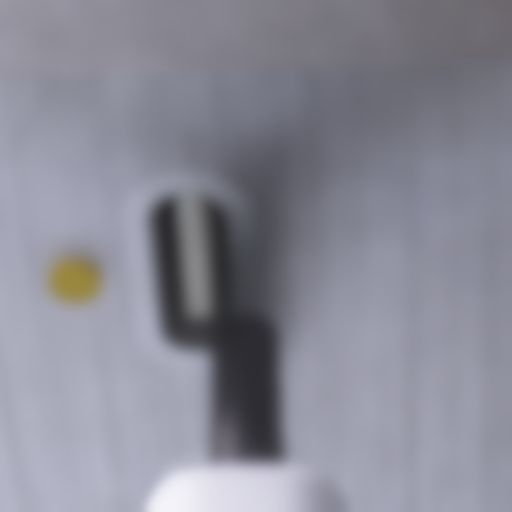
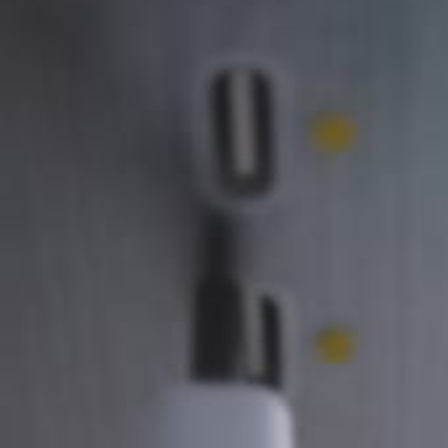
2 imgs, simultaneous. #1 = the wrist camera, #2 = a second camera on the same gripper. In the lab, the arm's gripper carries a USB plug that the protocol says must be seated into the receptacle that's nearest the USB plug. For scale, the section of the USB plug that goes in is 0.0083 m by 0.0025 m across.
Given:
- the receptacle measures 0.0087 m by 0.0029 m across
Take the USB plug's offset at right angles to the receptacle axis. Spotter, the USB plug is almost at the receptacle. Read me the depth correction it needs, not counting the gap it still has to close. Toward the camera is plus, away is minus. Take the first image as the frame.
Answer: +3.8 mm

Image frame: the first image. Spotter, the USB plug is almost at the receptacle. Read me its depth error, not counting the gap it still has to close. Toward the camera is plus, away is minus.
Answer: -3.8 mm

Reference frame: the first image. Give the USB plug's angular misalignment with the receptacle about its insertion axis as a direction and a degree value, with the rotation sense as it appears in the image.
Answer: clockwise 3 deg

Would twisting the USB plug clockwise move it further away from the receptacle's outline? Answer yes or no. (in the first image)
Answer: Yes

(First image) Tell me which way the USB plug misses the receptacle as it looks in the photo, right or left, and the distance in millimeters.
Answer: Right, 2.0 millimeters

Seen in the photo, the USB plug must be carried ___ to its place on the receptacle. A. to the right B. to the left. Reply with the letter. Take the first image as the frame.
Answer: B
